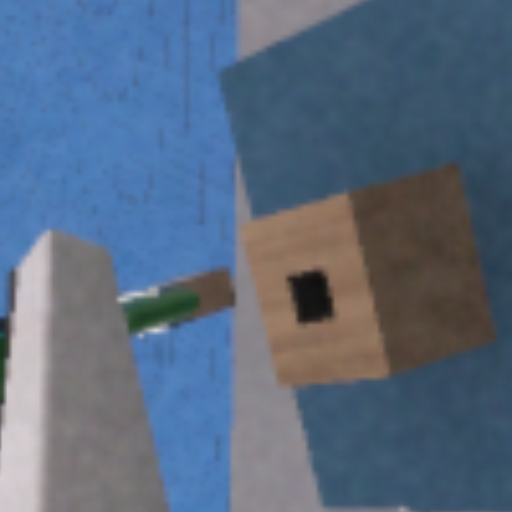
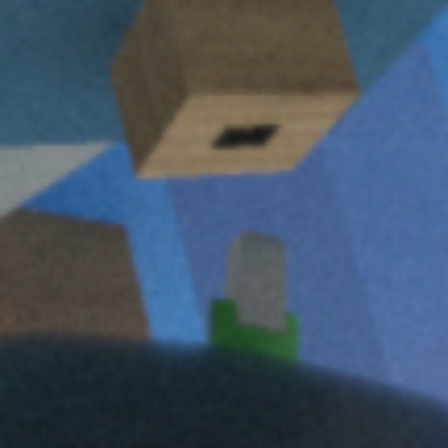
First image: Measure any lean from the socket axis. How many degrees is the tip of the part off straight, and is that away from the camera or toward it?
17°, away from the camera

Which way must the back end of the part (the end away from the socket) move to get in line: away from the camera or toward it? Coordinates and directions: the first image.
Away from the camera

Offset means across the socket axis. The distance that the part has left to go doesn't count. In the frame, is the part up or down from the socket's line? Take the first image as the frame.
It's up from the line in the frame.

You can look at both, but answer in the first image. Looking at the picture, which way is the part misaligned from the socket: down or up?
Up

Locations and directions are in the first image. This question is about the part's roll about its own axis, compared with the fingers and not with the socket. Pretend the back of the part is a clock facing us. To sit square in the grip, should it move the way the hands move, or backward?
It should move backward, 28°.
